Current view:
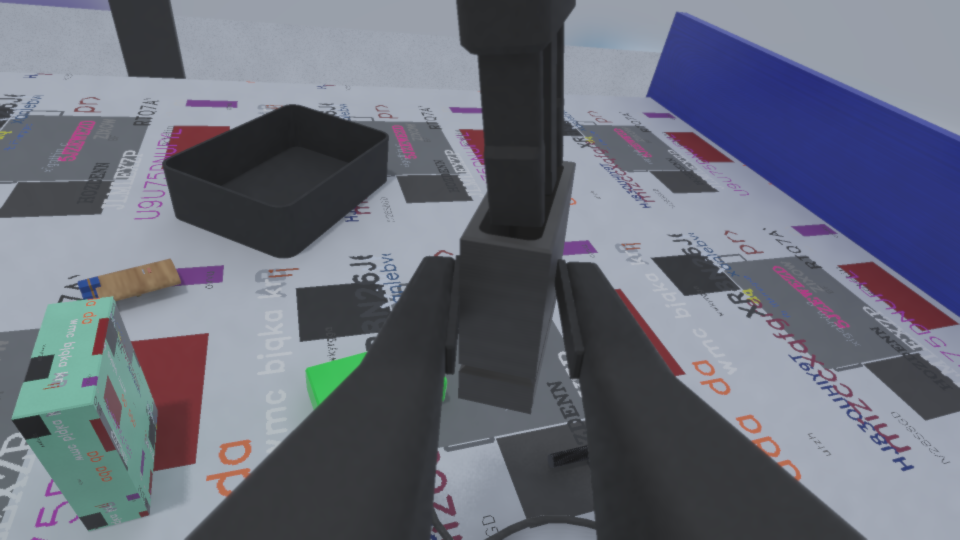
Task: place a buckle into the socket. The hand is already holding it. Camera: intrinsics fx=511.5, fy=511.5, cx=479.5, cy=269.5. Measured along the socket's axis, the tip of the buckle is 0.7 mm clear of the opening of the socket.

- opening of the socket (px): (526, 193)
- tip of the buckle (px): (530, 189)
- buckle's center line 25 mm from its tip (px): (525, 16)
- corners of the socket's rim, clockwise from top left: (515, 157), (565, 163), (540, 242), (475, 232)
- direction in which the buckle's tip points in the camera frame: [0.08, 0.83, 0.55]
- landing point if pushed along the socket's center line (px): (530, 193)
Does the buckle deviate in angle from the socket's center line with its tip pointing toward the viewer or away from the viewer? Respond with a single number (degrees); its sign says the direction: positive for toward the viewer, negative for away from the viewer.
0
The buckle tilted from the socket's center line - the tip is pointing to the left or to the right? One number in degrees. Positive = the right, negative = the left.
6
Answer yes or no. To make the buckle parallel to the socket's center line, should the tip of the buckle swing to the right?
no
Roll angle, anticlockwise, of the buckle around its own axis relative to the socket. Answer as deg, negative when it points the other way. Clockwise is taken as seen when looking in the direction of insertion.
0
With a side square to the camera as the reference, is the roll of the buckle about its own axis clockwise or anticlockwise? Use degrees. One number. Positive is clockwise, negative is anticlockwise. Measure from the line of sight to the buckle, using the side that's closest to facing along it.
11
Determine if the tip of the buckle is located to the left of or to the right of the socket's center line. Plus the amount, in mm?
right, 0.6 mm
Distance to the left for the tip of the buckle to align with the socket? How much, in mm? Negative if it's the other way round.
0.6
